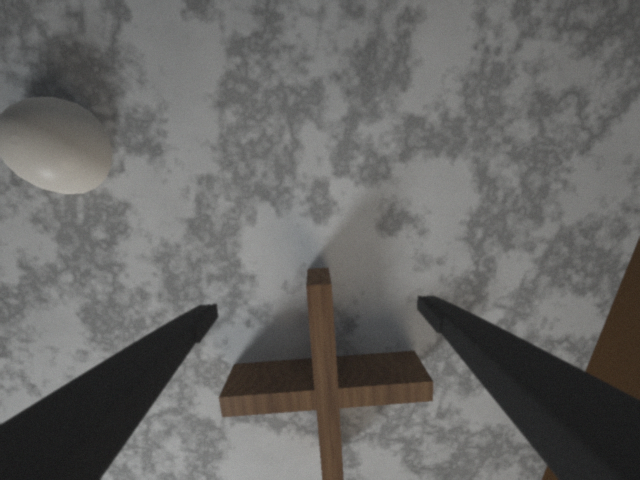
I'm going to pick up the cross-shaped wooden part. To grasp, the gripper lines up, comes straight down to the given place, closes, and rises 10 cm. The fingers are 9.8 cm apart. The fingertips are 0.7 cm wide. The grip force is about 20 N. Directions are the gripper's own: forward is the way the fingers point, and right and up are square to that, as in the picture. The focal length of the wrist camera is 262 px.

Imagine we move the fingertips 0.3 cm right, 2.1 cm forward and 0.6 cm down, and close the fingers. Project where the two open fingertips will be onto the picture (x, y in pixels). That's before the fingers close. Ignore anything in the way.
(237, 303) and (407, 296)

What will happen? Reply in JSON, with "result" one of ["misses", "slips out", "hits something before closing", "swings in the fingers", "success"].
{"result": "misses"}

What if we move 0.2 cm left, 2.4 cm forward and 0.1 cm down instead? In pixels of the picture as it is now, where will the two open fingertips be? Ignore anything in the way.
(229, 292) and (397, 286)

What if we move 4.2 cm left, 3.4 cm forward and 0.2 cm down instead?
(170, 289) and (328, 283)

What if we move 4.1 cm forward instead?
(240, 280) and (392, 275)

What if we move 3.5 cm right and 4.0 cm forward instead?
(294, 278) and (445, 273)
